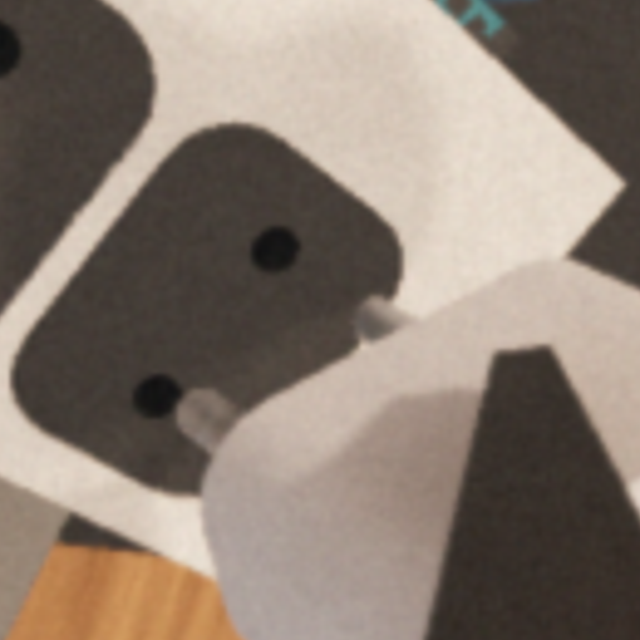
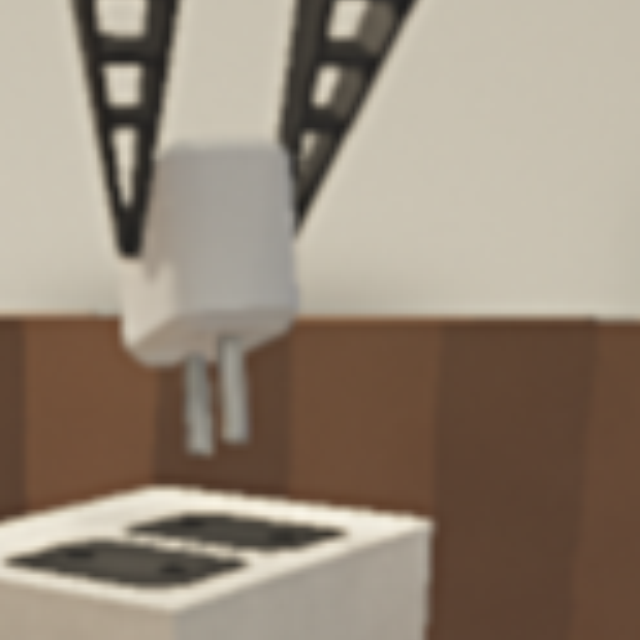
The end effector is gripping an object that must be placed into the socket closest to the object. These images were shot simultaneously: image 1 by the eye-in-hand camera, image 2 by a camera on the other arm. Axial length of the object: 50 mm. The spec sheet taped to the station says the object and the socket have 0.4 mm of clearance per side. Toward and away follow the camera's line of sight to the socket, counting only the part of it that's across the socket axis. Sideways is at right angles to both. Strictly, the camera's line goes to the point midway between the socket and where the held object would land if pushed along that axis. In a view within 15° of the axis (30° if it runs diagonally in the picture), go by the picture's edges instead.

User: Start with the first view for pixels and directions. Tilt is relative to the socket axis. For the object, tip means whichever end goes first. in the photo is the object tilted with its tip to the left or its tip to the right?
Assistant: left
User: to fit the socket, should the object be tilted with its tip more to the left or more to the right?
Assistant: right
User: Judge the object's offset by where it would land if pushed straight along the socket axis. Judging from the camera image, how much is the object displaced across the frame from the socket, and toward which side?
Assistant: 3.5 mm toward the right
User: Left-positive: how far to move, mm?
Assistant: 3.5 mm
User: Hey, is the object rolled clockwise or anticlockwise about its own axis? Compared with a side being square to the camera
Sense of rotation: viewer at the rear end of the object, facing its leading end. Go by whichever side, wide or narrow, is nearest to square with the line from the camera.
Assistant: Clockwise
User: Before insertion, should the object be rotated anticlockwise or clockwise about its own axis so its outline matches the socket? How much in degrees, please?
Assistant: Anticlockwise, 36.8°
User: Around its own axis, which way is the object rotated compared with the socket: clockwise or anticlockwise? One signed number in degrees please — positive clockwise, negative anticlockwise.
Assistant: 36.8
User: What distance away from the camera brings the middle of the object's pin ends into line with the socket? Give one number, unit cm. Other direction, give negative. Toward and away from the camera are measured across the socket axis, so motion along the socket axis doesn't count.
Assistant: 0.16
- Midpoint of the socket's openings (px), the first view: (215, 324)
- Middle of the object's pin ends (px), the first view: (285, 361)
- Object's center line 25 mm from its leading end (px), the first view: (456, 474)
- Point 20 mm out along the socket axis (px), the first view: (279, 423)
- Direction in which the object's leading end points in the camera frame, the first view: [-0.61, -0.39, 0.69]
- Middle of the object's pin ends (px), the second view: (218, 447)
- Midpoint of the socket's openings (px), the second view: (235, 530)
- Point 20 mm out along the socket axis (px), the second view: (237, 419)
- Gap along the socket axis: 1.47 cm
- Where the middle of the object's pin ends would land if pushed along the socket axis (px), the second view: (216, 528)
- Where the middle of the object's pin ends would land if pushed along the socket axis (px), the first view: (237, 293)
